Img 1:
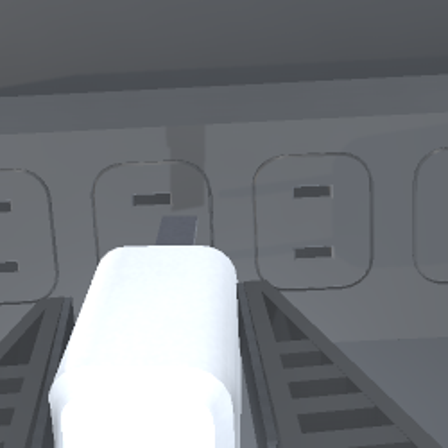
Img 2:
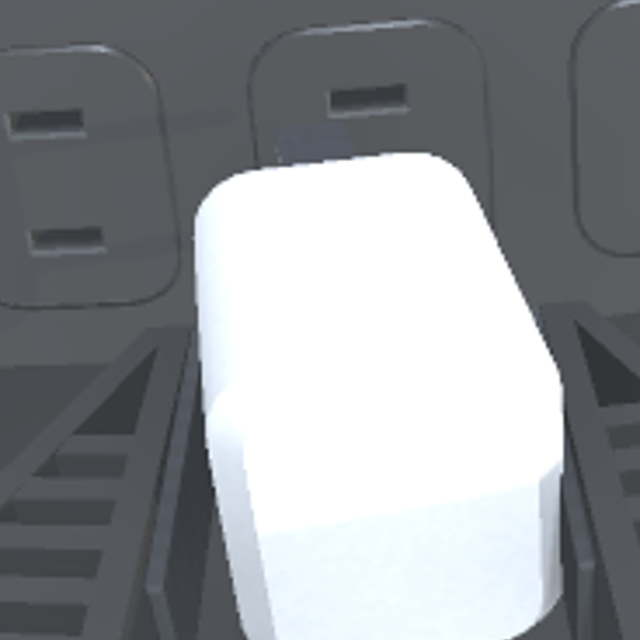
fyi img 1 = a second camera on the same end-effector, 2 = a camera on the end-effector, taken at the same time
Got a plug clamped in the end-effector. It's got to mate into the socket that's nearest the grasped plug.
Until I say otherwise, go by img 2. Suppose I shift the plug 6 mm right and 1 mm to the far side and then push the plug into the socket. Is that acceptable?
Not yet. Tilt the plug's rear end 4° left, pivoting on its leading end. Then make that move, and slide it straight in.
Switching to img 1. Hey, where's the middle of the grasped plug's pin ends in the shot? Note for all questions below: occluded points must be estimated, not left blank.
(182, 250)
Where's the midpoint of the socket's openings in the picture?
(153, 231)
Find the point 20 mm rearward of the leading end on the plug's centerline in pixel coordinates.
(169, 322)
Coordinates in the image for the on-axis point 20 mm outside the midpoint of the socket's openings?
(145, 294)
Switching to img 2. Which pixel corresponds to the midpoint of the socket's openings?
(373, 161)
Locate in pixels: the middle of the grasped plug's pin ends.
(316, 193)
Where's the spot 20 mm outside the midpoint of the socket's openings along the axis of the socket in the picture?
(390, 268)
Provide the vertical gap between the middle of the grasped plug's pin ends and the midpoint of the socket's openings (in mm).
7
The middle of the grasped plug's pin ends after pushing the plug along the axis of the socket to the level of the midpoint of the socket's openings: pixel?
(313, 161)
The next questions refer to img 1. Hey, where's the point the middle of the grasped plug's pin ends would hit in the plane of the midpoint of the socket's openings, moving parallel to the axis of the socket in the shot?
(183, 232)
